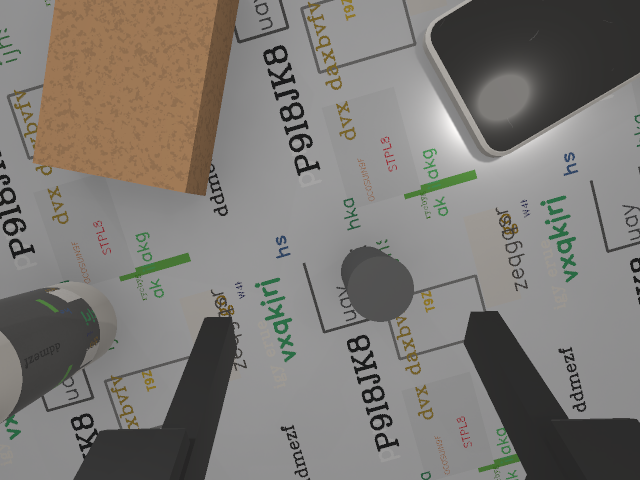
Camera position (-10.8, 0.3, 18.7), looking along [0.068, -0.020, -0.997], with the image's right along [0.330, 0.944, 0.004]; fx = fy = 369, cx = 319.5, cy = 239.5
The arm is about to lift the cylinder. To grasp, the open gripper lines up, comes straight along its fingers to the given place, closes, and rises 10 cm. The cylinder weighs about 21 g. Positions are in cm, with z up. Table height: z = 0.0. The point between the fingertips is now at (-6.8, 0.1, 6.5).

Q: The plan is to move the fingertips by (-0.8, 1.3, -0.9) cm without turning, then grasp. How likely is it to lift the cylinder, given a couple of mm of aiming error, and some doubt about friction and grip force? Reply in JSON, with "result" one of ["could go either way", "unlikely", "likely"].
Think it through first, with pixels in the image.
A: Open fingertips: (267, 290) and (483, 286)
Their height above the table: 5.6 cm
Way in: clear.
Between the pads: nothing. They close 1.0 cm short of it.
Answer: {"result": "unlikely"}

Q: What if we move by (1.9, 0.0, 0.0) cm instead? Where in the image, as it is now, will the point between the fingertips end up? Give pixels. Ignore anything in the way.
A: (368, 379)

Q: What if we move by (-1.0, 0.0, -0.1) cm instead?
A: (340, 301)

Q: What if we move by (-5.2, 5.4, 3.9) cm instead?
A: (520, 83)
